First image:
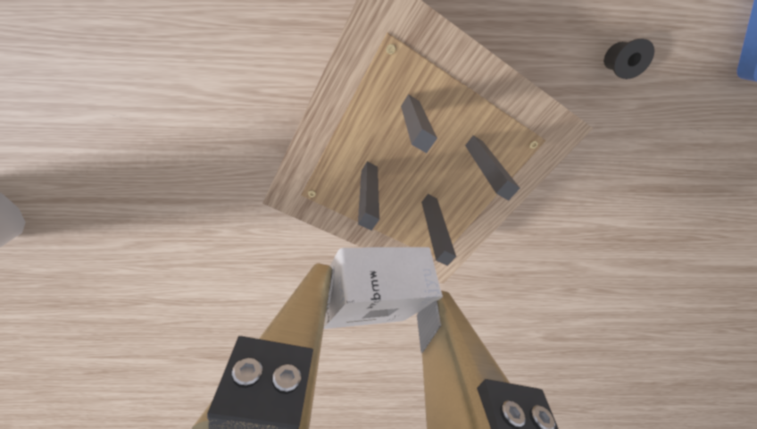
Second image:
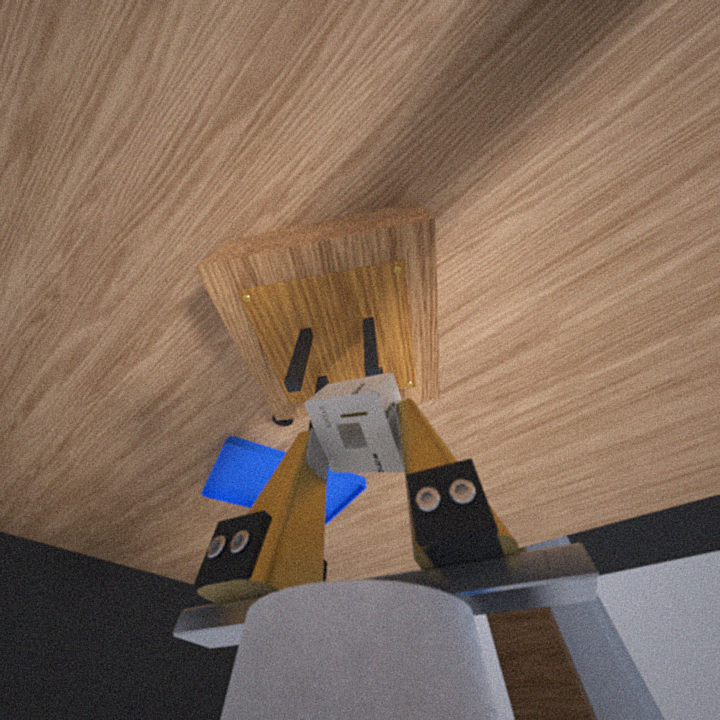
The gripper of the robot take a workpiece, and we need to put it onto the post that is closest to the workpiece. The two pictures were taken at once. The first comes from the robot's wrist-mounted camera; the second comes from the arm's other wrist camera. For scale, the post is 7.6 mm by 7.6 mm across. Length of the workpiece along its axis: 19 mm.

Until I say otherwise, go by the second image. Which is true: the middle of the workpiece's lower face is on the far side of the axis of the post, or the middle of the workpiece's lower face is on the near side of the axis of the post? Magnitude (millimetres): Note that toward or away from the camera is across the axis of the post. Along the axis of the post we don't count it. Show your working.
The second image: leading end at [369, 413], post at [372, 375]
The first image: leading end at [372, 265], post at [368, 221]
Let g be the gap along the axis, d the offset away from the second image's camera, and s the offset to the right in the second image
s ≈ -2.5 mm
In the second image it looks 17.4 mm out along the axis: 0.64 g + 0.77 d + 0.01 s = 17.4
In the first image it looks 17.4 mm out along the axis: 0.57 g - 0.67 d - 0.48 s = 17.4
Solving: g = 27.8 mm, d = -0.5 mm
Final answer: near side, 0.5 mm

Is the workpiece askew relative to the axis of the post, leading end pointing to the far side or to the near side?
far side

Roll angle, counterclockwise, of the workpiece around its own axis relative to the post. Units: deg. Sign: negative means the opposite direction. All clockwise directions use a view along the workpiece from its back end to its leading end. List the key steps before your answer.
Across its leading end, its midline runs from [357, 378] to [381, 446]
Matched to the post, that would run from [365, 377] to [373, 445]
So it's rolled about 13° counterclockwise
Final answer: 13

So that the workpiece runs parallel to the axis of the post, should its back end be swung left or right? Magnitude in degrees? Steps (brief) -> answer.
Leading end at [369, 413]
10 mm back along its center line: [360, 424]
If it were straight, that would be at [370, 430]
The difference has a component of 9.1 px left
At about 2.31 px/mm, that's 9.1 / 2.31 = 3.9 mm
Its back end leans asin(3.9 / 10) = 23° that way, so its leading end points right
Final answer: right, 23°

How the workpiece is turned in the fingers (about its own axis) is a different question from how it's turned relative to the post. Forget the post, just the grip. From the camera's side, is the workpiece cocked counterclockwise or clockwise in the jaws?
clockwise

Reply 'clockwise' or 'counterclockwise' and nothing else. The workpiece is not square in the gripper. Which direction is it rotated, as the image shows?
clockwise
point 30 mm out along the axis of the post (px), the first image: [368, 265]
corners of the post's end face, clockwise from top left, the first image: [365, 212], [379, 219], [371, 230], [357, 224]
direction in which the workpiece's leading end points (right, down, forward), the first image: [-0.16, -0.86, 0.48]
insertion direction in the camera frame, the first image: [-0.02, -0.55, 0.84]
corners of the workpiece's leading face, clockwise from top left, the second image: [325, 384], [393, 371], [416, 444], [350, 447]
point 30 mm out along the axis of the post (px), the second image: [375, 417]
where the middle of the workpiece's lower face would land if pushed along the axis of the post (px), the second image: [367, 374]
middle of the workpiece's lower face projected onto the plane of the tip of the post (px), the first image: [372, 225]
